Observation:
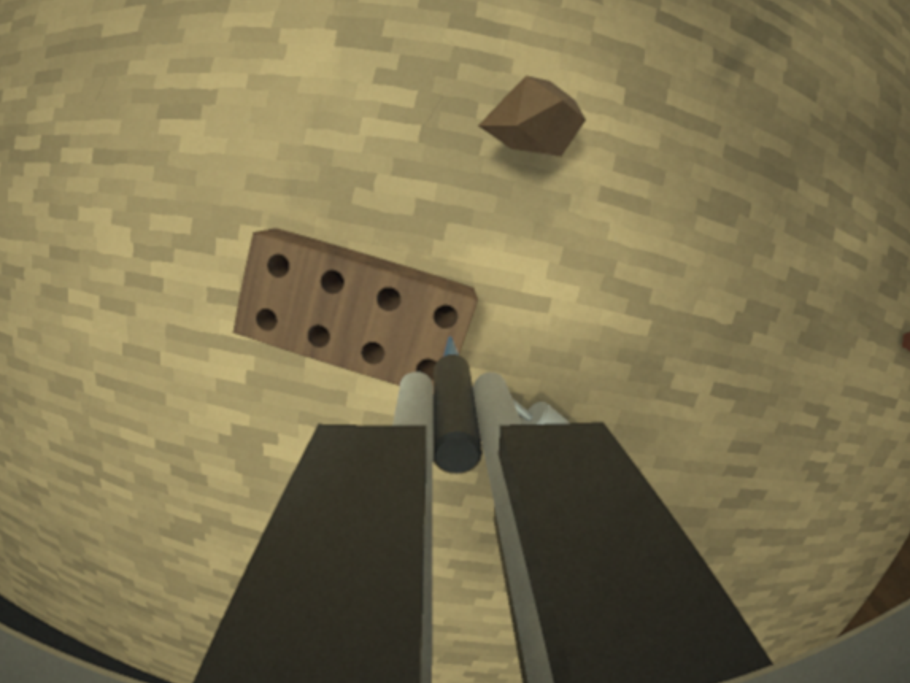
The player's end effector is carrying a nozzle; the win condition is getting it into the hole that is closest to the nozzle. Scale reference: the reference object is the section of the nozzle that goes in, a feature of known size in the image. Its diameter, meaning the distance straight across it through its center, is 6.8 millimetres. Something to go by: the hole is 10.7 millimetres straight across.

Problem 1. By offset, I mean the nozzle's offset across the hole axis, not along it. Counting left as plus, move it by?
1.4 mm
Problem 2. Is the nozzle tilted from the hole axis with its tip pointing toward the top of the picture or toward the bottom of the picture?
Up
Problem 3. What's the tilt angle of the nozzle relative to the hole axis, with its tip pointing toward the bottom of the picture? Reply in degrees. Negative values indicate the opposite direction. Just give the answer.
-2
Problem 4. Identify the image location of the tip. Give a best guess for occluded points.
[450, 338]
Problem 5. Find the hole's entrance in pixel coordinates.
[445, 316]
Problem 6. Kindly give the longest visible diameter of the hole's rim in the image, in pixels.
25 px
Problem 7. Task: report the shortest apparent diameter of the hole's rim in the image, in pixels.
24 px
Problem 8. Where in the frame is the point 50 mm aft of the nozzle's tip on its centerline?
[454, 404]
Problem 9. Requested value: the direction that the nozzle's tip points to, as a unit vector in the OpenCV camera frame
[0.02, -0.33, 0.94]
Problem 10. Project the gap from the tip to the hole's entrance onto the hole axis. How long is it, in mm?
Can't tell exactly when looking along the axis: roughly 35 to 55 mm. A look from the side would help.
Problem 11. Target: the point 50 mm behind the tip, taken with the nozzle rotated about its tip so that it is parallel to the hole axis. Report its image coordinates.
[452, 398]
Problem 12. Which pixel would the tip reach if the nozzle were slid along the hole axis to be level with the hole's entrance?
[448, 311]
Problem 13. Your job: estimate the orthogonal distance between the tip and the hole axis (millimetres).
2.8 mm
